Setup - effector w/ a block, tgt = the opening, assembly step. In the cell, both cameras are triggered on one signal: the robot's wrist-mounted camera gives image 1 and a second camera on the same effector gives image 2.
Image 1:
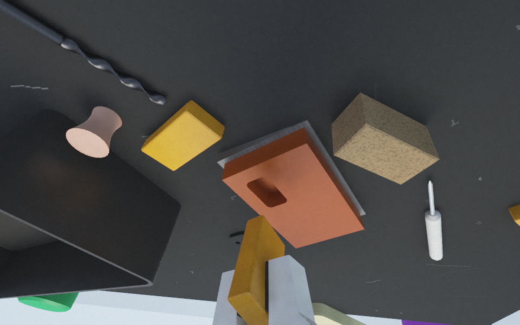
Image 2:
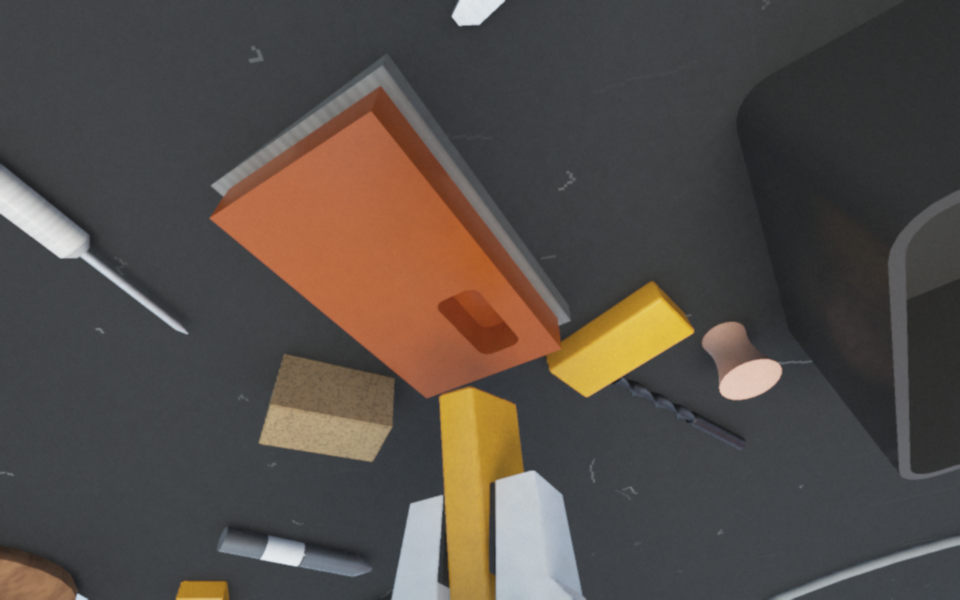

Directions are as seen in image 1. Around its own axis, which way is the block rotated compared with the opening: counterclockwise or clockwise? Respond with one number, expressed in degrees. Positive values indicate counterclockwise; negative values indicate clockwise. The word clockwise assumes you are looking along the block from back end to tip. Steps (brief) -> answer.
Across its tip, its midline runs from x=259, y=236 to x=273, y=230
Matched to the opening, that would run from x=259, y=236 to x=273, y=230
So it's rolled about 0°
So: 0
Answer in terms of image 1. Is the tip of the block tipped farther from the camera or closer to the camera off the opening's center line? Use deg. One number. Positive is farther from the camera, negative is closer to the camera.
+18
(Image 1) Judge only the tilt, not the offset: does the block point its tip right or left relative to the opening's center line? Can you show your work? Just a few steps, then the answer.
Tip at x=266, y=233
30 mm back along its center line: x=257, y=291
If it were straight, that would be at x=266, y=306
The difference has a component of 8.5 px left
At about 2.82 px/mm, that's 8.5 / 2.82 = 3.0 mm
Its back end leans asin(3.0 / 30) = 6° that way, so its tip points right
So: right
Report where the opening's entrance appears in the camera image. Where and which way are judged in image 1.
x=267, y=193
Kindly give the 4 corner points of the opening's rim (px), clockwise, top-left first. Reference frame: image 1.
x=244, y=184, x=265, y=175, x=289, y=201, x=269, y=208
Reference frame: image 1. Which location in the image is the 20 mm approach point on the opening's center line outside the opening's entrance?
x=267, y=228
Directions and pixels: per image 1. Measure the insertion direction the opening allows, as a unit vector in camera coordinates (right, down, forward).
[0.01, -0.70, 0.71]
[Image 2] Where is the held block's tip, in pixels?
x=479, y=398
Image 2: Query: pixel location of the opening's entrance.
x=479, y=324
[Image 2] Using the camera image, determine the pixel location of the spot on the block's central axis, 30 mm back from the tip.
x=492, y=549
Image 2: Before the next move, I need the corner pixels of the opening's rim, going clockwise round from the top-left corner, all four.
x=432, y=304, x=474, y=286, x=522, y=341, x=483, y=356
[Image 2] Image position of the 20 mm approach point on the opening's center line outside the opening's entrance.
x=477, y=390
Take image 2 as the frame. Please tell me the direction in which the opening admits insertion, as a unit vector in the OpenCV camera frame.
[0.01, -0.70, 0.71]
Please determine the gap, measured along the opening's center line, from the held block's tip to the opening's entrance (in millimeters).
22.5 mm
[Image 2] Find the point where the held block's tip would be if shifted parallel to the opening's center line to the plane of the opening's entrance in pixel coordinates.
x=481, y=323
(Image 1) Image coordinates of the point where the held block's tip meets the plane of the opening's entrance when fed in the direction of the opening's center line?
x=266, y=193
